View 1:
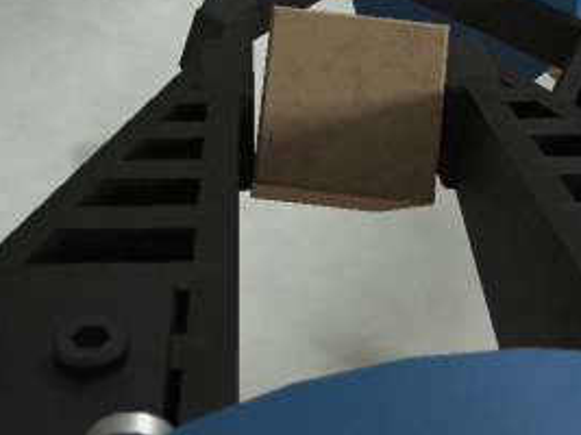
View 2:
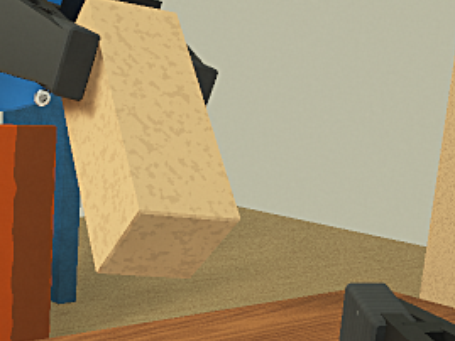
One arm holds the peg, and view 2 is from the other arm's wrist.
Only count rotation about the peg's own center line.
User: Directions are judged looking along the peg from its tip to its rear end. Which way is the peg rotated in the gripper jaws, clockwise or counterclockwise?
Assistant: Counterclockwise

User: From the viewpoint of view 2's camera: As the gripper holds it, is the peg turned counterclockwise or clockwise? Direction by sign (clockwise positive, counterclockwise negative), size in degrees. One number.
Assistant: -7.1

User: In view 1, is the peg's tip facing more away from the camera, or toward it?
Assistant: Away

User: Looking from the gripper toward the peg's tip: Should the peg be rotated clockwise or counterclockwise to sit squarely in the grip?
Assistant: Counterclockwise
